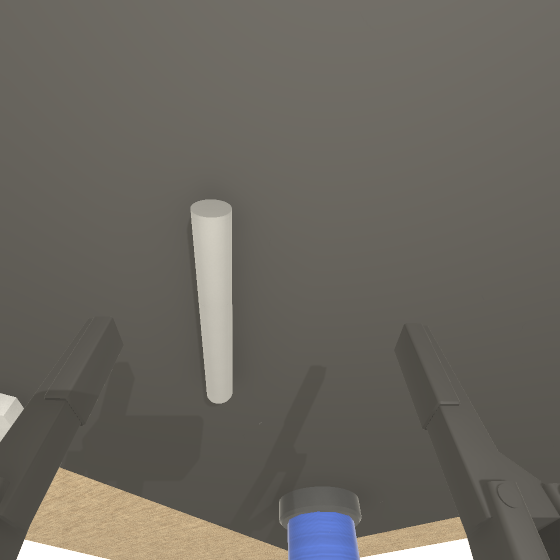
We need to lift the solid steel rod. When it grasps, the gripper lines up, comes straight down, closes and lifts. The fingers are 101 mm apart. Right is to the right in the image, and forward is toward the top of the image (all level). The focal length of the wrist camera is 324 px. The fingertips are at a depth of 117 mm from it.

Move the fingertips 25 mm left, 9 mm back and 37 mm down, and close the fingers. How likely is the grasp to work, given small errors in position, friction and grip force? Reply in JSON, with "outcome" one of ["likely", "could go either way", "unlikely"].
{"outcome": "unlikely"}

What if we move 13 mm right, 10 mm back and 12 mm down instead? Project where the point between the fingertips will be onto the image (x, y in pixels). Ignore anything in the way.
(294, 327)

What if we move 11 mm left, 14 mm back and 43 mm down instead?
(241, 288)
